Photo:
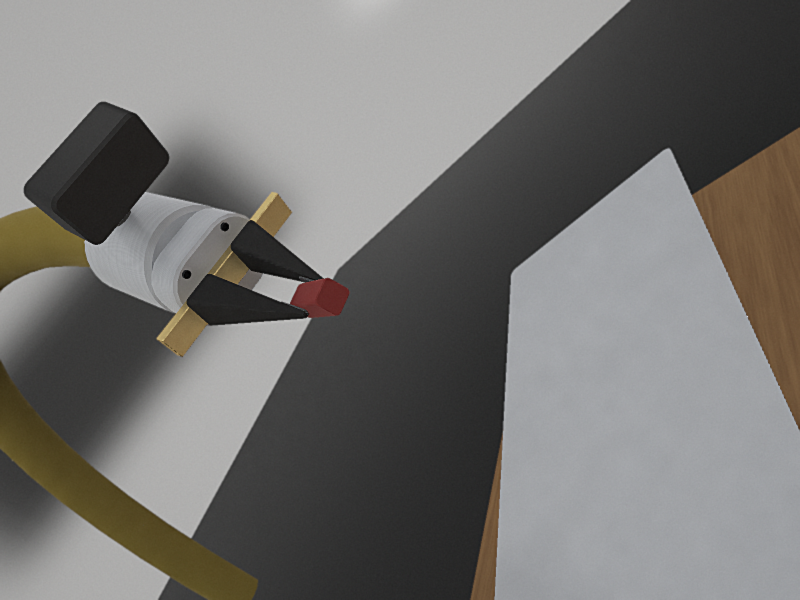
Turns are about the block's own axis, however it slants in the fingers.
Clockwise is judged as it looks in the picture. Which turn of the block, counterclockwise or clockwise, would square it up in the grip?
clockwise

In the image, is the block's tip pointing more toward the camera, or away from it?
toward
